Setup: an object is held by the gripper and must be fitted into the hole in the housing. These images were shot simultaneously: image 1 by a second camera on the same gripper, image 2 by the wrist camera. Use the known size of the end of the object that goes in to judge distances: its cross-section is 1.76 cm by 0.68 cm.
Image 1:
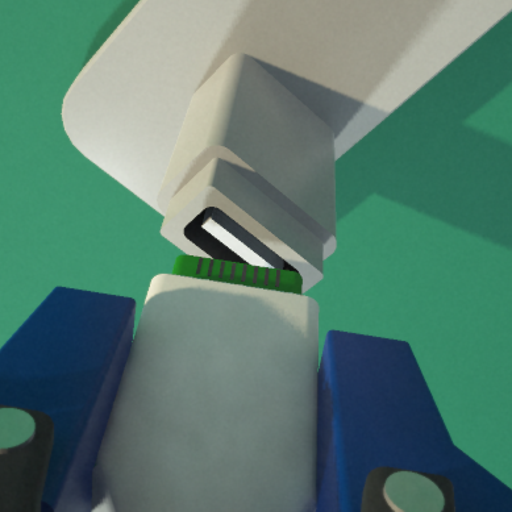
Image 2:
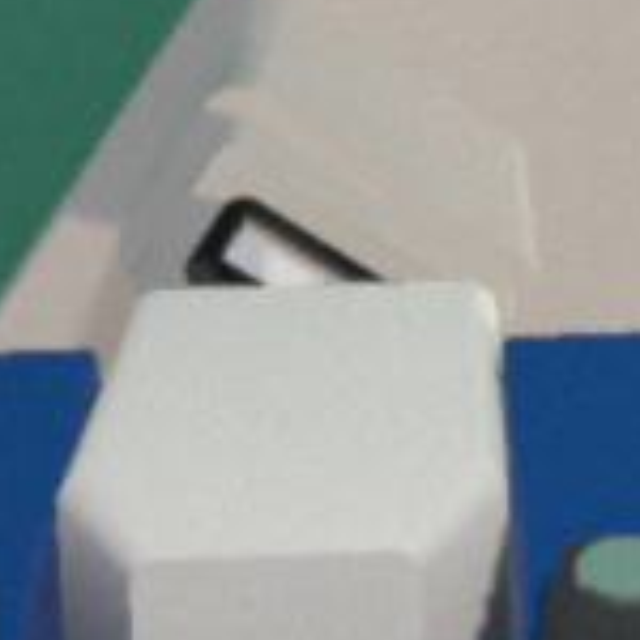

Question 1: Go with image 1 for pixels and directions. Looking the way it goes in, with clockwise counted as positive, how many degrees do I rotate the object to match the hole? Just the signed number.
+34.6
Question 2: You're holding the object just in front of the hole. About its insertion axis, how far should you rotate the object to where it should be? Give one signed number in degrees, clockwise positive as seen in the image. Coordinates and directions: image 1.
+34.6°
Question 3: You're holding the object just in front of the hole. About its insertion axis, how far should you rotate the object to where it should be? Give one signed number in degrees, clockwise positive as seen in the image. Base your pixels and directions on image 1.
+34.6°
